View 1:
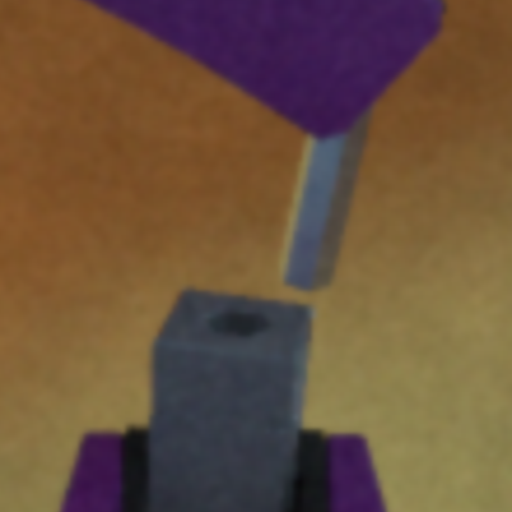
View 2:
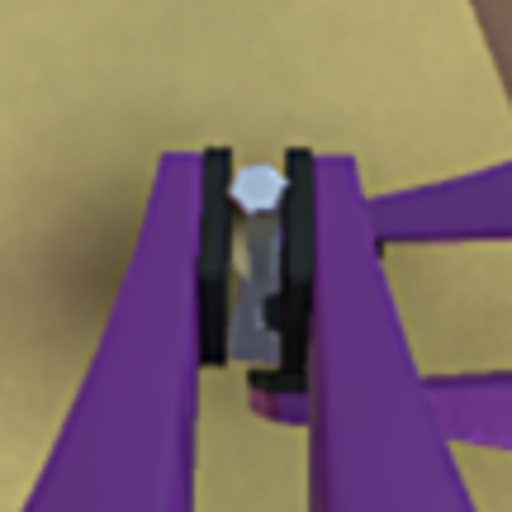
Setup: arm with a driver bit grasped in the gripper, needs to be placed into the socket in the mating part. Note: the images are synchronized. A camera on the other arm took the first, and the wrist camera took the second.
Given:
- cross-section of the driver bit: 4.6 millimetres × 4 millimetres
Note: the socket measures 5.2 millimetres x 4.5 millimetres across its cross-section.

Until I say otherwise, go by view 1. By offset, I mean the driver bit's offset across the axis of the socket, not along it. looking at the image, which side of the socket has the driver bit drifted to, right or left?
right
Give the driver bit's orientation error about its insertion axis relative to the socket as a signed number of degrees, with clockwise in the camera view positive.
11°
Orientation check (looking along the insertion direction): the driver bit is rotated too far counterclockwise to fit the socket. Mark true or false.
False
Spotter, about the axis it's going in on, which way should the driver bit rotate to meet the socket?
Counterclockwise
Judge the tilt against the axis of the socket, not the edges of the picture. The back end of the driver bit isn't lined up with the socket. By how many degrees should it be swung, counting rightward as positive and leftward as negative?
-7°
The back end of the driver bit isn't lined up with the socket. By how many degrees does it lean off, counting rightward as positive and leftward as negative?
+7°
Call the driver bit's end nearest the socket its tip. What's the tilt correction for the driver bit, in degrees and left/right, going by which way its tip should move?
7° right
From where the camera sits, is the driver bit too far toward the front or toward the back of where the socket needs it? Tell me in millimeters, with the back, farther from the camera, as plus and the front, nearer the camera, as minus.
+3.0 mm
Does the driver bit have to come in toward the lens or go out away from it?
in
